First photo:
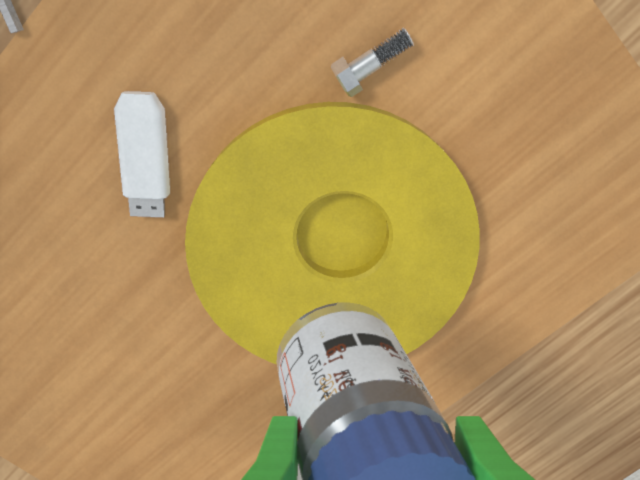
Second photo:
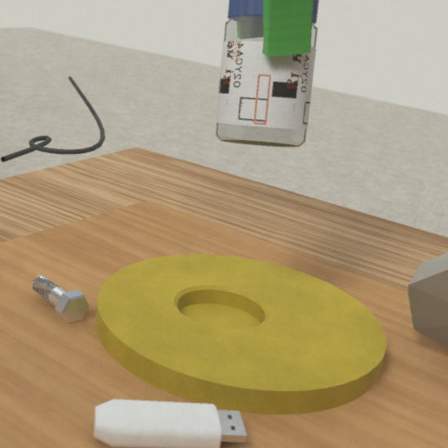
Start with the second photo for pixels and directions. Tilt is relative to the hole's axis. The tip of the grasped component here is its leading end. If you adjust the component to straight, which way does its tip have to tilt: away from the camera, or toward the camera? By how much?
Away from the camera, 10.0 degrees

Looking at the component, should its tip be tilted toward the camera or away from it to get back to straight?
away

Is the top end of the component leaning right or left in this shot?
Left.

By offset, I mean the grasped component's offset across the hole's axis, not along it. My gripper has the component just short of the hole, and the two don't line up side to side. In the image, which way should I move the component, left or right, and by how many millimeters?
Left, 4.8 mm

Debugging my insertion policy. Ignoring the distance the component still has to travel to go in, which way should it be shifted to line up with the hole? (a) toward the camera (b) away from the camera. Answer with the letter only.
b
